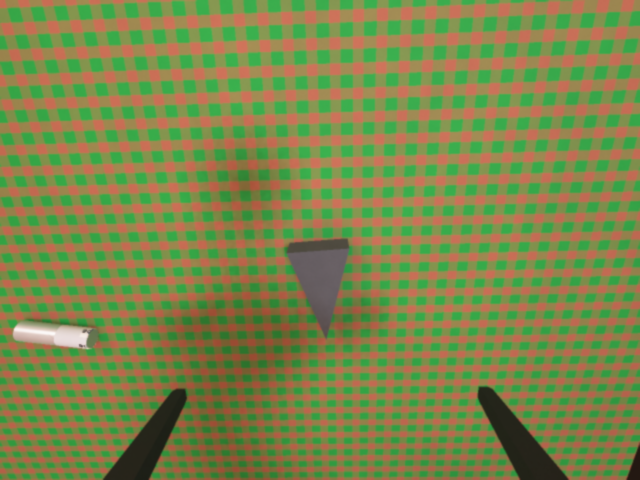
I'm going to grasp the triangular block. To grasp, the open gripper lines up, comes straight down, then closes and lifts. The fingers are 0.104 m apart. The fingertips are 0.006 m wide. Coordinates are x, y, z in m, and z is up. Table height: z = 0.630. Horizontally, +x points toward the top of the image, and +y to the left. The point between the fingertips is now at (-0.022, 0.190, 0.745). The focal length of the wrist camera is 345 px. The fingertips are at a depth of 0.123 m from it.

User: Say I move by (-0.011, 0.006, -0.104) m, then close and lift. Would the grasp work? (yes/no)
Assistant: yes

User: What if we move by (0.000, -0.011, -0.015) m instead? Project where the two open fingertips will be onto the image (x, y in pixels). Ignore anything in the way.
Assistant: (228, 366) and (491, 363)
